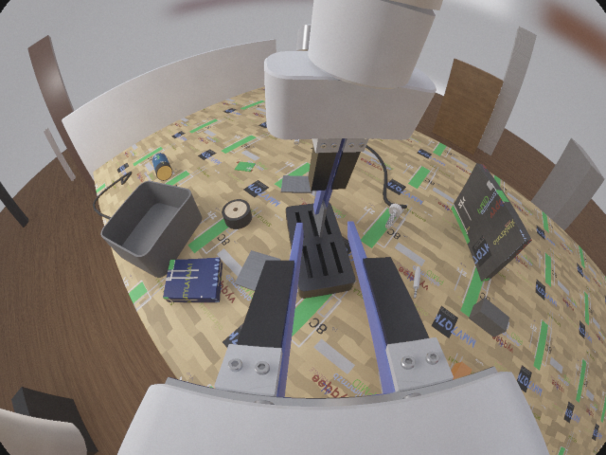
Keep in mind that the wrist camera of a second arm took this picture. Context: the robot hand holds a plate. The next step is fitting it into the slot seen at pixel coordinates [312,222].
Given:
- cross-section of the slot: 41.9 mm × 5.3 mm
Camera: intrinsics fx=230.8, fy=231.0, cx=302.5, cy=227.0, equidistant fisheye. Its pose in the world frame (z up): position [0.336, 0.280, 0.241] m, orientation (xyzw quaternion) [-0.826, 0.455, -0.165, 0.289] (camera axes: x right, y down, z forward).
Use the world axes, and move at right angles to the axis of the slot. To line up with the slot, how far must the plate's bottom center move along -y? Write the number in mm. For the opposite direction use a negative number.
-7
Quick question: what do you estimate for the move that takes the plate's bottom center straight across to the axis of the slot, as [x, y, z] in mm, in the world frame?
[0.8, 6.8, 0.0]
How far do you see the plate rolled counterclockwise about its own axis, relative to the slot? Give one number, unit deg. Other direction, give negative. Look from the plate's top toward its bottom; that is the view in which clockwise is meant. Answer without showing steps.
0
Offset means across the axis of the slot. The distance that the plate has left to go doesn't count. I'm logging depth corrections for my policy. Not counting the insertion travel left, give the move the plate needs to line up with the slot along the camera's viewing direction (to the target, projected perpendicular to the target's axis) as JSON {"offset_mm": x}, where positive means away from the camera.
{"offset_mm": 4}
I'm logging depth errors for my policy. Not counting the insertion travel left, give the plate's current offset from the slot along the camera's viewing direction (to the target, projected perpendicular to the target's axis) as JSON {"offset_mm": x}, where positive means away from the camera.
{"offset_mm": -4}
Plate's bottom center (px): (317, 224)
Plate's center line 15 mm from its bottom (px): (318, 216)
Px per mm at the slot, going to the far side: 0.6
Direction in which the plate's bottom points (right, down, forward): [-0.04, 0.62, 0.78]
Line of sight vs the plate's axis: 39°
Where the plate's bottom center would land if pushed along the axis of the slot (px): (317, 225)
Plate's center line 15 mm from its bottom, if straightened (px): (318, 216)
